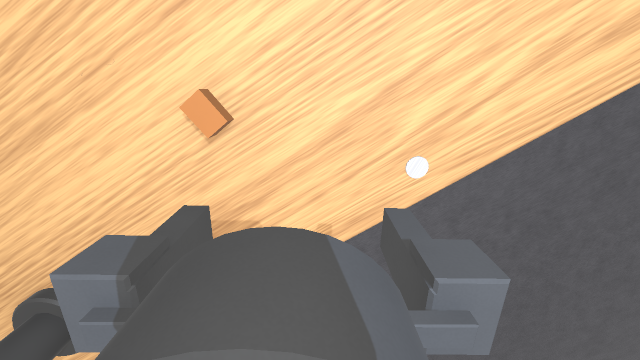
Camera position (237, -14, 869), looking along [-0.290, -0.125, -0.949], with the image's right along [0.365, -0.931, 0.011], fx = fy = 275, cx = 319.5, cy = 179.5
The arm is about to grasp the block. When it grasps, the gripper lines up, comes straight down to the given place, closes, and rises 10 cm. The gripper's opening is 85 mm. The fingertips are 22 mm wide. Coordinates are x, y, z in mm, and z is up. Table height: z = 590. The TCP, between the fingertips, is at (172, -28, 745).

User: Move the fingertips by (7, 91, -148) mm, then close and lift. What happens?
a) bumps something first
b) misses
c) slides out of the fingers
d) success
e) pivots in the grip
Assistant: d
